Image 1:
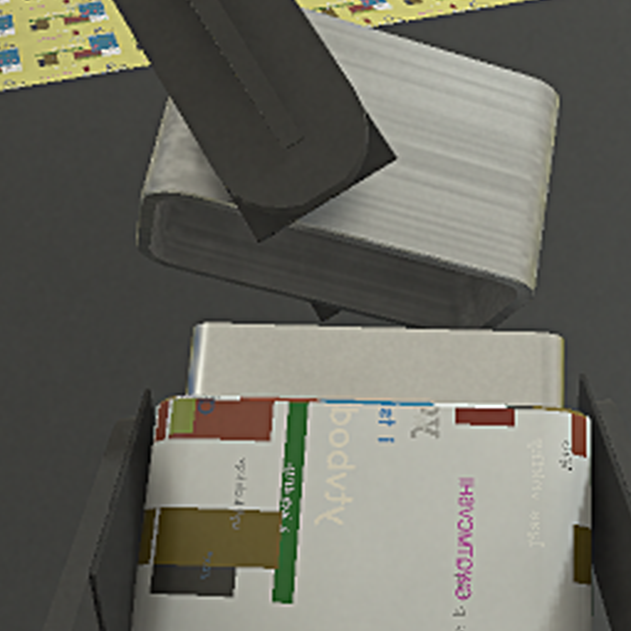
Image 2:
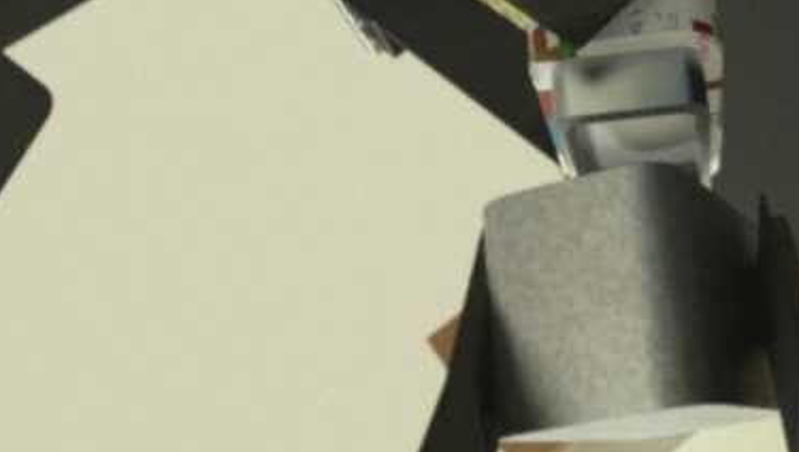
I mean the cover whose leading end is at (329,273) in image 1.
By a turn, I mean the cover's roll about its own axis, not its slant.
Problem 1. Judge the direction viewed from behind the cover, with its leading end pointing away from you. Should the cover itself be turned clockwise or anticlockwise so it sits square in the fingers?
Clockwise

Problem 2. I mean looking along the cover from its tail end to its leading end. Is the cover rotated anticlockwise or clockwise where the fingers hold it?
Anticlockwise

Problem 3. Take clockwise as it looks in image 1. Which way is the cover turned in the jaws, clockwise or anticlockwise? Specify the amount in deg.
Clockwise, 22 degrees

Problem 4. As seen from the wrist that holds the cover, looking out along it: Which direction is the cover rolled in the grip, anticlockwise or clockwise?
Anticlockwise
